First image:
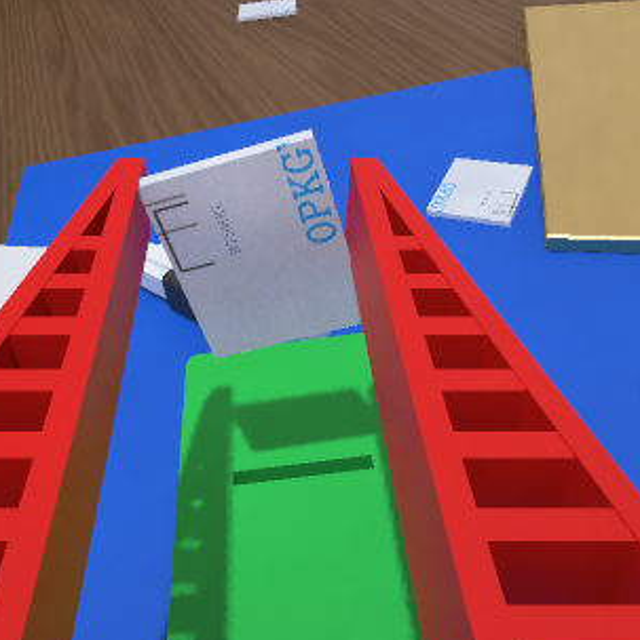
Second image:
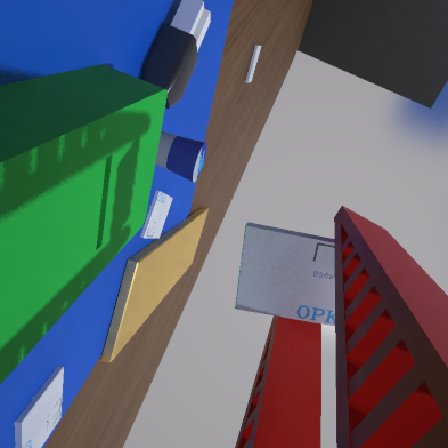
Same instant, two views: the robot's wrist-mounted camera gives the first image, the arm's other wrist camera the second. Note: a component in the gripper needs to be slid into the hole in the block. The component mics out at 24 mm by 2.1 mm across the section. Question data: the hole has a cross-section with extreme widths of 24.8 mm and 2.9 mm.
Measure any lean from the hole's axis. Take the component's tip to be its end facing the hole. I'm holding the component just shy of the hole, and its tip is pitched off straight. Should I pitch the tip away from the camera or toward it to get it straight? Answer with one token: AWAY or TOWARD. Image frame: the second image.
TOWARD
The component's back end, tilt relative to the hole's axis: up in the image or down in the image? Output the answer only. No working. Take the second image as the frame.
Up
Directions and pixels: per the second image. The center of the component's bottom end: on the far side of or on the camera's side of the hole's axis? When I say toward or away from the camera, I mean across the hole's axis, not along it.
Camera's side
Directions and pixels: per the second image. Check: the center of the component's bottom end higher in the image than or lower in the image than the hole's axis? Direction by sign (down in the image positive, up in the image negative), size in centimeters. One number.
0.40
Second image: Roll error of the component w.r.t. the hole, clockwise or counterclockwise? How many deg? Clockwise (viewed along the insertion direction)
1.2 degrees clockwise
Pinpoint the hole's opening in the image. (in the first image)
(302, 470)
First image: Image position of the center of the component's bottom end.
(292, 336)
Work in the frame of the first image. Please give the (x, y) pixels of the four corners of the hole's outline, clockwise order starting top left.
(233, 471), (371, 454), (373, 468), (233, 485)
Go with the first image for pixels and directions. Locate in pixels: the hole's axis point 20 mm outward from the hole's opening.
(287, 389)
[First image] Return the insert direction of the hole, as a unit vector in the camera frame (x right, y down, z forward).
[0.16, 0.85, 0.50]
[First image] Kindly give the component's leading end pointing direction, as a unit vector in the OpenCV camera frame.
[0.31, 0.82, 0.48]
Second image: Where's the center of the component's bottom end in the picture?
(240, 267)
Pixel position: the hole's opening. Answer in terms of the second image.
(103, 204)
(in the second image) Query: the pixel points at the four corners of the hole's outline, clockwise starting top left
(106, 158), (112, 154), (101, 245), (96, 250)
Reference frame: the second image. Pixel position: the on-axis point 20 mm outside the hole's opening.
(188, 233)
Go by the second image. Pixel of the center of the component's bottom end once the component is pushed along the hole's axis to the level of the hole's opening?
(94, 220)
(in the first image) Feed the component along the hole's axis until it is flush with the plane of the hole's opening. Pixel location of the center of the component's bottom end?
(317, 487)
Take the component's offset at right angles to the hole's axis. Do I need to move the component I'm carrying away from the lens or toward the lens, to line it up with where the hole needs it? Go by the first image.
I need to move it away from the lens.
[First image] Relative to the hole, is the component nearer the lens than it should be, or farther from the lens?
Nearer
